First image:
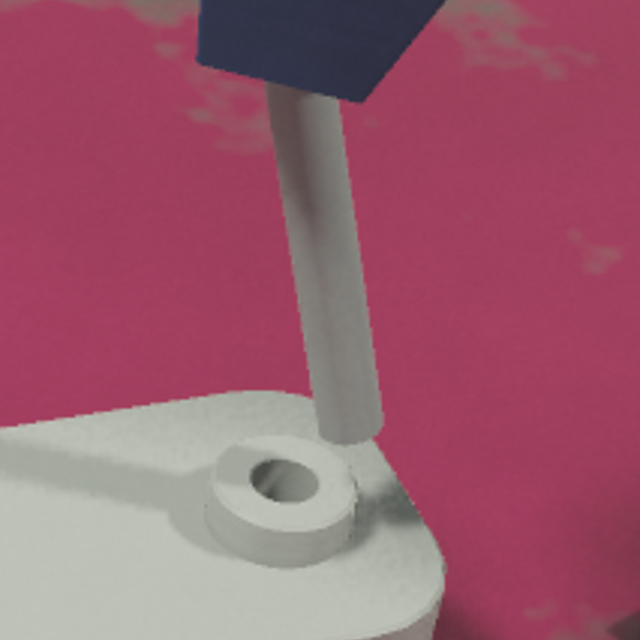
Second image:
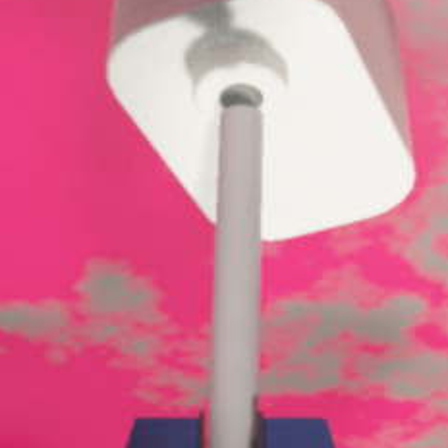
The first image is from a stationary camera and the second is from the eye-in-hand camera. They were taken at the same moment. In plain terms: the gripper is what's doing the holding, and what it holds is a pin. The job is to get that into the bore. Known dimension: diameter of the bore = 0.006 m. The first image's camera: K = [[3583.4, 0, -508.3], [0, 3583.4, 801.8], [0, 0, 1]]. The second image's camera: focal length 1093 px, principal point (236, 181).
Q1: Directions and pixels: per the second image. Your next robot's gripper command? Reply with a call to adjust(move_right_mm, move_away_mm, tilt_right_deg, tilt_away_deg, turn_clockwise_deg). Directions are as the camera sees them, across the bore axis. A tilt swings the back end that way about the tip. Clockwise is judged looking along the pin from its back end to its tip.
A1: adjust(-0.2, 4.6, 1, -16, 0)
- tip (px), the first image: (350, 425)
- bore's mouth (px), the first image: (285, 479)
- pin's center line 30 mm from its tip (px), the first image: (308, 138)
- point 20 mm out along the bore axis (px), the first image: (321, 301)
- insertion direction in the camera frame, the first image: [0.01, 0.69, 0.72]
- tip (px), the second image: (242, 115)
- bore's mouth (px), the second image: (240, 99)
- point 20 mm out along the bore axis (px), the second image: (239, 217)
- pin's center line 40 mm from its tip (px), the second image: (232, 431)
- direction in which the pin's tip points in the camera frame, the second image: [0.03, -0.92, 0.40]
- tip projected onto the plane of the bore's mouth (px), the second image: (242, 75)
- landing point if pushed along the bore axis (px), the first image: (337, 487)
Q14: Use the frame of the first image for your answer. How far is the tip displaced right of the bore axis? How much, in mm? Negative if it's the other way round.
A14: 4.6
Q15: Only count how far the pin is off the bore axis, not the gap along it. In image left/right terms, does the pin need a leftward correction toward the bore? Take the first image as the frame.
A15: Yes
